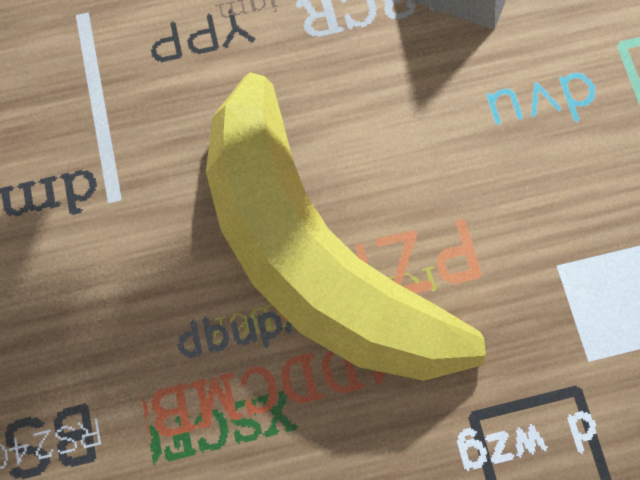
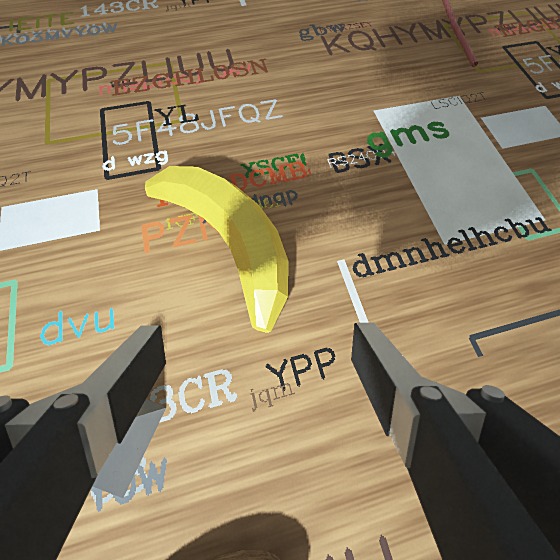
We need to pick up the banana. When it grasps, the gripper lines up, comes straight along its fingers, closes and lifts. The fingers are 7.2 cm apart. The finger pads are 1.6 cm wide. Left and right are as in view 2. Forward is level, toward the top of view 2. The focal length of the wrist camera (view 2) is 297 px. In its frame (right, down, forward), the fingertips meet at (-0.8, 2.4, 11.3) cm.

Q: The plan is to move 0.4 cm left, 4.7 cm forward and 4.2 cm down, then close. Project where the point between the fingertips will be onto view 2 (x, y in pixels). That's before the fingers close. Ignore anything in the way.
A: (257, 272)

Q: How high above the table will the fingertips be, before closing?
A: 3.2 cm

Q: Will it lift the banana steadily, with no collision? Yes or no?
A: No
